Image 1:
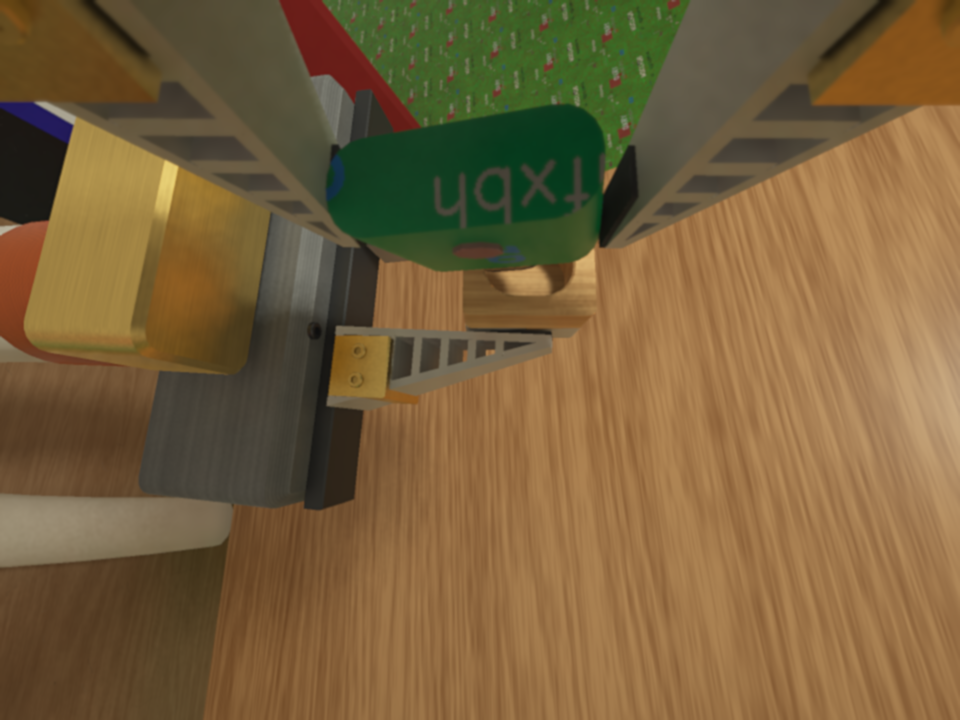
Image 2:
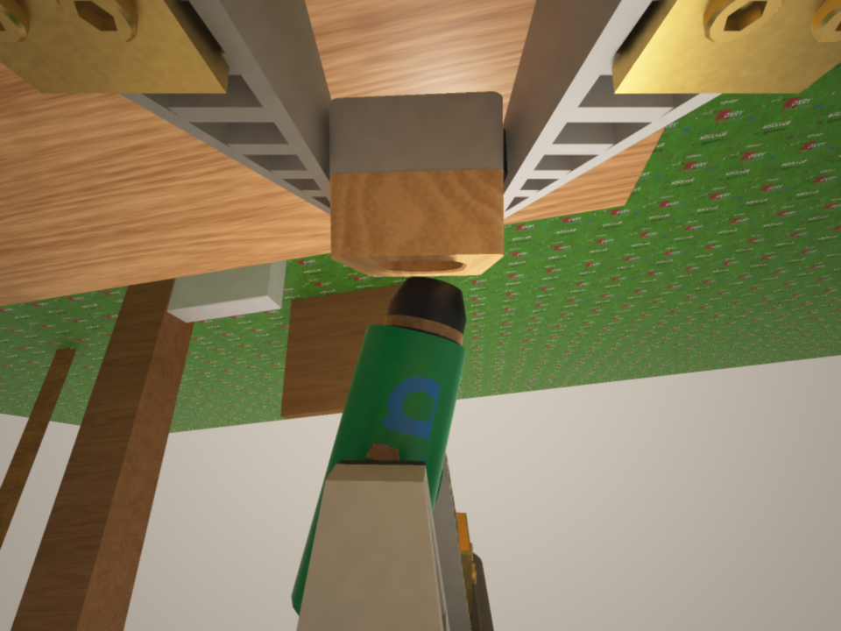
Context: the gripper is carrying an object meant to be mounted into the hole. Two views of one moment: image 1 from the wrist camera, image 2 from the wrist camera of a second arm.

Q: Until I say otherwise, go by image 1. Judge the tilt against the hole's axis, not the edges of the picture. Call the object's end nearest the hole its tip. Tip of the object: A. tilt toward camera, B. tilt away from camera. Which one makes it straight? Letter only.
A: A

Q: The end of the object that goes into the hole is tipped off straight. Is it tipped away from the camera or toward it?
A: away

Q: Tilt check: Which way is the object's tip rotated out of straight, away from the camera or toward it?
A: The tip is rotated 17° away from the camera.

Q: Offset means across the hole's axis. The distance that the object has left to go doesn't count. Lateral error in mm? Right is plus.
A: -4.9 mm

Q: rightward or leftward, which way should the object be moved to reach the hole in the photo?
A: rightward

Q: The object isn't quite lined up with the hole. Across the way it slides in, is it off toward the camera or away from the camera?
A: away

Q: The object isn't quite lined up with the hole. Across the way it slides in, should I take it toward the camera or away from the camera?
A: toward

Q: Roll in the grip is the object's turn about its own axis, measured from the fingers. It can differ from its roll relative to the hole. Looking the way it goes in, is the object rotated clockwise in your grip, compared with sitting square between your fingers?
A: No

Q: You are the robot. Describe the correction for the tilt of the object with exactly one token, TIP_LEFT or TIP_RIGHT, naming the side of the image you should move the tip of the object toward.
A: TIP_LEFT

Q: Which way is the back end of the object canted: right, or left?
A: It's canted left.

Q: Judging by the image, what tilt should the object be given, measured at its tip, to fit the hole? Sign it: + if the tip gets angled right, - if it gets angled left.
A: -12°
